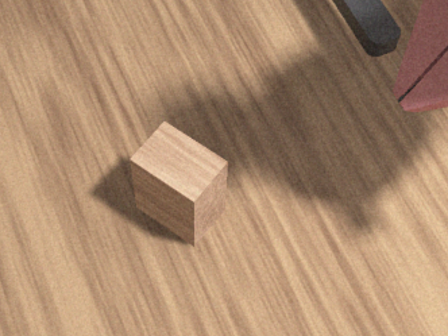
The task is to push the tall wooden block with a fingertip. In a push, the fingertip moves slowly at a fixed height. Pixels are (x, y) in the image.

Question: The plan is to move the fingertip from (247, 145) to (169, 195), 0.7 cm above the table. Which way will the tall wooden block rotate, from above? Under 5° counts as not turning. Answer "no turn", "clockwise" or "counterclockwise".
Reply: counterclockwise
